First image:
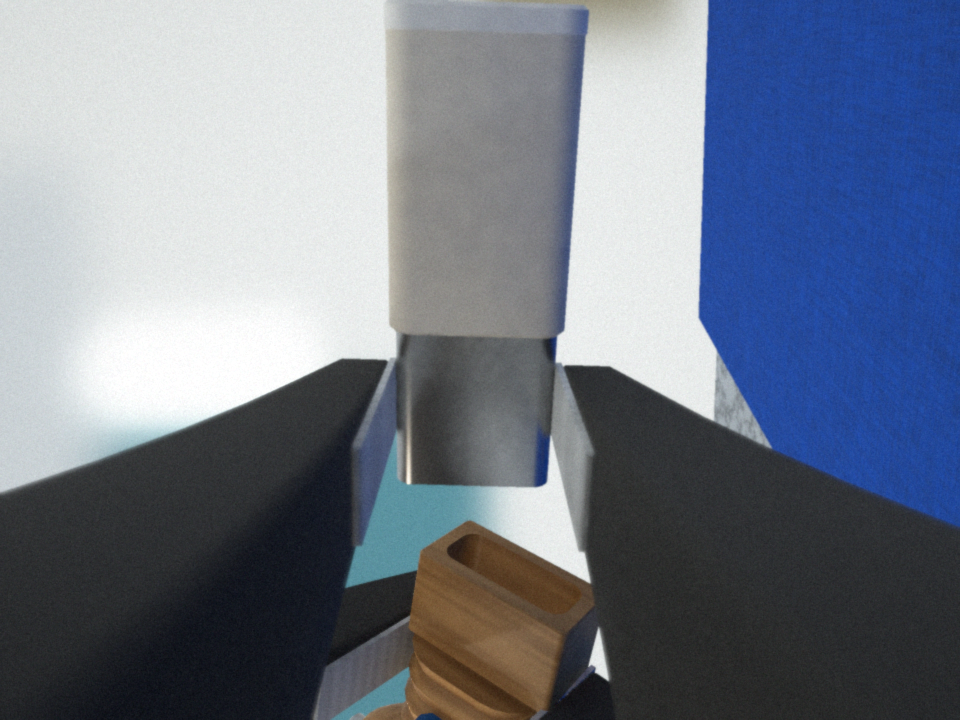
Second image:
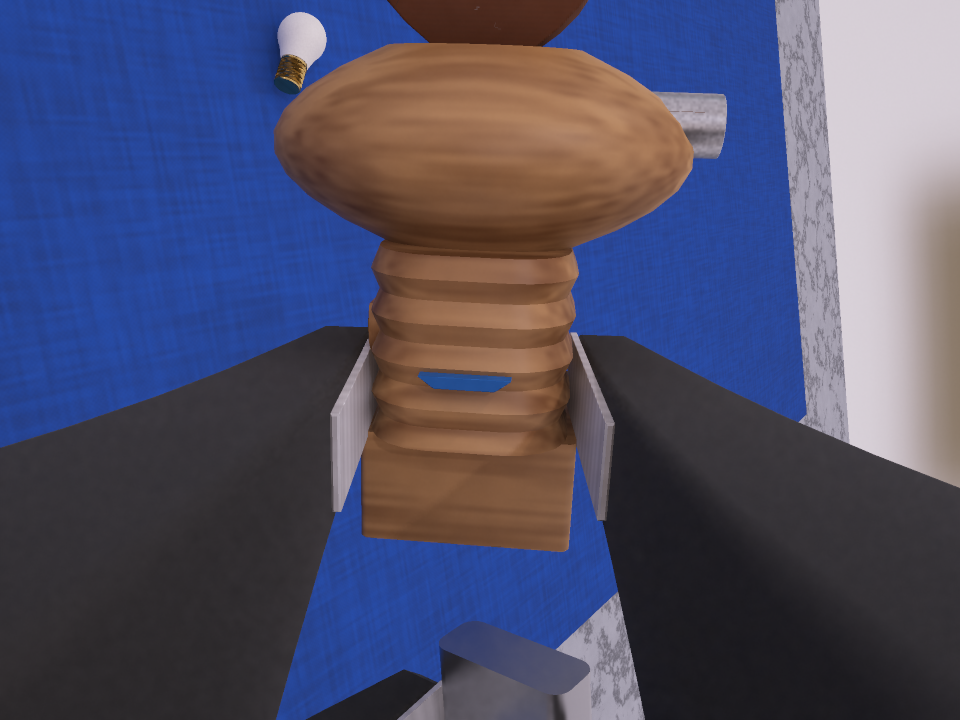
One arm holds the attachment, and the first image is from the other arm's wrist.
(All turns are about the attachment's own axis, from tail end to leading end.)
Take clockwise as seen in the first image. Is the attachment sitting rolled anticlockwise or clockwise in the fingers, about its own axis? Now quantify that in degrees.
anticlockwise, 5°
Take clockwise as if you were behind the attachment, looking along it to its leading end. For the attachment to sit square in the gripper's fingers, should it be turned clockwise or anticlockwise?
anticlockwise
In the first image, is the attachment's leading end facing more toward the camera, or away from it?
toward
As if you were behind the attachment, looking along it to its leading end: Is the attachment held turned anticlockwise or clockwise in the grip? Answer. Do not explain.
clockwise
